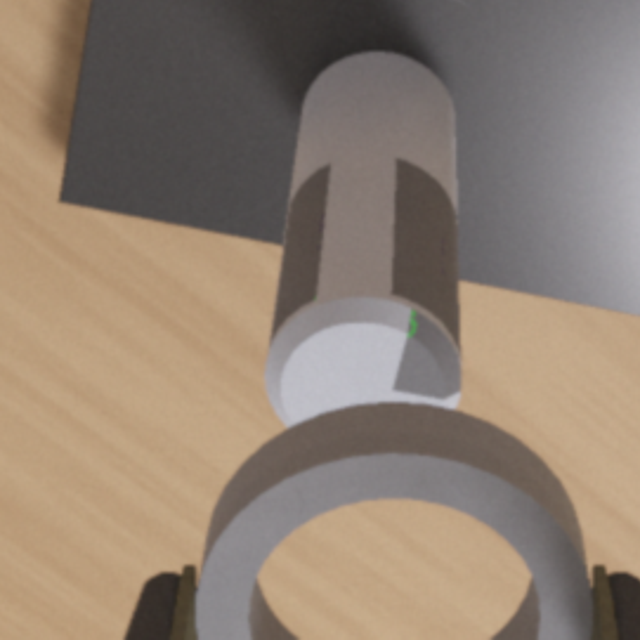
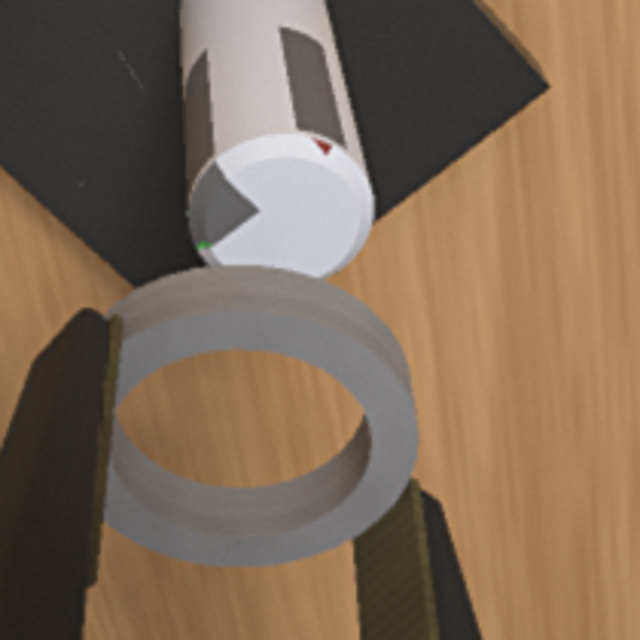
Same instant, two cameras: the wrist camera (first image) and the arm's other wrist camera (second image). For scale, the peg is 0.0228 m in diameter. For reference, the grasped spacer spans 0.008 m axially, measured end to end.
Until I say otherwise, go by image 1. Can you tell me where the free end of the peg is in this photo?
(362, 390)

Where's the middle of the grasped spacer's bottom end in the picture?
(394, 559)

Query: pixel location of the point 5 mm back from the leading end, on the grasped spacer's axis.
(394, 597)

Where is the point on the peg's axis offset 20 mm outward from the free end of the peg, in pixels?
(355, 517)

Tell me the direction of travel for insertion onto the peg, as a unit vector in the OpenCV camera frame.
[0.02, -0.39, 0.92]

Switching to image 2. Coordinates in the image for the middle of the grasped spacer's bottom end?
(240, 399)

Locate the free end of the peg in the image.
(282, 223)

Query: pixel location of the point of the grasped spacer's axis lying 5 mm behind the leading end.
(239, 430)

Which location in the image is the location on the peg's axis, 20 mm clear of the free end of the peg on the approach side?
(296, 318)

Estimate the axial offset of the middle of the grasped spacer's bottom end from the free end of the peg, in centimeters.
3.1 cm

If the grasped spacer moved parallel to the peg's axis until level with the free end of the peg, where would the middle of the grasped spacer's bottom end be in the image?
(226, 239)

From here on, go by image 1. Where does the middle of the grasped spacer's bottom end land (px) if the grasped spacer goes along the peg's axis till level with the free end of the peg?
(399, 350)

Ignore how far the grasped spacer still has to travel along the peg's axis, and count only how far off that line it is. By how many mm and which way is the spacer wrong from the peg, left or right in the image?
4 mm right

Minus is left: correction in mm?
-4 mm

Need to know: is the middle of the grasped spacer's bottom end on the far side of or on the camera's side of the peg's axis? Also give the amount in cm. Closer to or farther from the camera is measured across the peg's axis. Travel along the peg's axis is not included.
camera's side, 0.6 cm

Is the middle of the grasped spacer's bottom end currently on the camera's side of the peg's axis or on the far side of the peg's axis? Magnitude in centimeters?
camera's side, 0.6 cm

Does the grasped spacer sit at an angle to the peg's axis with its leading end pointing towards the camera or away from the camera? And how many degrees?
away, 4 deg

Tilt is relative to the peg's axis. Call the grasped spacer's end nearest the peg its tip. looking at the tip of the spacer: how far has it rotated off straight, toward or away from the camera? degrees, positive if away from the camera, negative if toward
+4°

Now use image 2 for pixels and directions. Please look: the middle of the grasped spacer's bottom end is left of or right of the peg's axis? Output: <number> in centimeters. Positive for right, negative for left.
-0.7

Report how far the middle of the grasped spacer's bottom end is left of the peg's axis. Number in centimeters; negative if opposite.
0.7

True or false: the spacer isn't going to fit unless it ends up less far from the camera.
True

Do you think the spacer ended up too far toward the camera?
No
